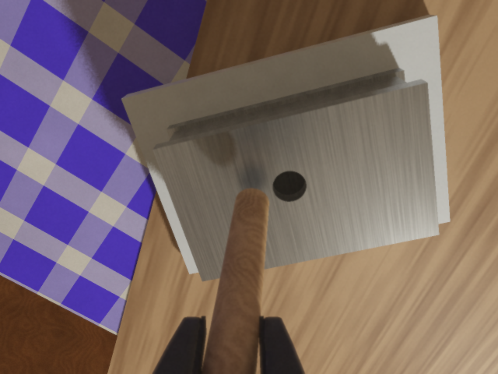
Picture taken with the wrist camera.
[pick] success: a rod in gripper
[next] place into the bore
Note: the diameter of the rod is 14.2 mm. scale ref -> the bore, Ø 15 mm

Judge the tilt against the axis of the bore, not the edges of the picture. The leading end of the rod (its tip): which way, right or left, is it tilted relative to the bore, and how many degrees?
Right, 4°

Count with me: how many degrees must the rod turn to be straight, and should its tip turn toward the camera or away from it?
8 degrees, away from the camera.

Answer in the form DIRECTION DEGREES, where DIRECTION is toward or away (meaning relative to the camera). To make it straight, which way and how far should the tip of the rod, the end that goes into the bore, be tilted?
away 8

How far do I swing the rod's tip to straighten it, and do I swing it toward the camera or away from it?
8°, away from the camera

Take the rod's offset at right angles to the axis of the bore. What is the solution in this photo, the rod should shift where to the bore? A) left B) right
B

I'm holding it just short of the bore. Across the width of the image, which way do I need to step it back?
To the right.
